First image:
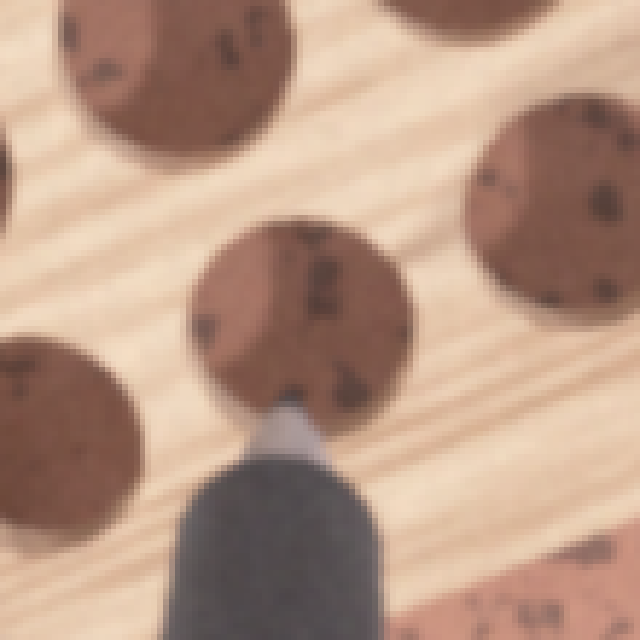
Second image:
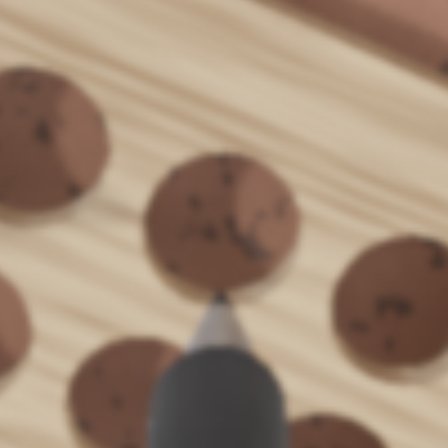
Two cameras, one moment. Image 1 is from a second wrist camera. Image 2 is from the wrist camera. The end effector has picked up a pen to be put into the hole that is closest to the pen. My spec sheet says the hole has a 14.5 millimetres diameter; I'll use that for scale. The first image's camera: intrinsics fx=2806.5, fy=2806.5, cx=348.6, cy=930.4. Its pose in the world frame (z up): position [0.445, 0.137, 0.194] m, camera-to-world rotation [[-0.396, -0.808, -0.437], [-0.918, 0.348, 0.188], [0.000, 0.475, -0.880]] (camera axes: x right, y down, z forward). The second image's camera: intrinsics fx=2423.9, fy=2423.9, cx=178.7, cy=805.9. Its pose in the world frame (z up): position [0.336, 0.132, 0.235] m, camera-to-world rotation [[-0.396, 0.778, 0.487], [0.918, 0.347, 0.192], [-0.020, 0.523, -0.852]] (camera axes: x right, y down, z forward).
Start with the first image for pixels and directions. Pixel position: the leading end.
[287, 400]

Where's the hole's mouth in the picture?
[301, 333]

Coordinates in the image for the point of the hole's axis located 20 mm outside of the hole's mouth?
[295, 437]

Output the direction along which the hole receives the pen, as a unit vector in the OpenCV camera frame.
[0.00, -0.48, 0.88]

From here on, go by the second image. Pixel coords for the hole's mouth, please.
[221, 231]

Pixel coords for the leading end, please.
[221, 296]

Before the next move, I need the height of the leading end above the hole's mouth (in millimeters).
15.0

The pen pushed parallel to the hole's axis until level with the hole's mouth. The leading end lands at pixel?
[221, 239]

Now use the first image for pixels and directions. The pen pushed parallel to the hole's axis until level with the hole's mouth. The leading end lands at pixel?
[292, 325]

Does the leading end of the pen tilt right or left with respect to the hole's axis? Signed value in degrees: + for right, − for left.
0

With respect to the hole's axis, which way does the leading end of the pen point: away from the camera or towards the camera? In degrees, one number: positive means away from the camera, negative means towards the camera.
0
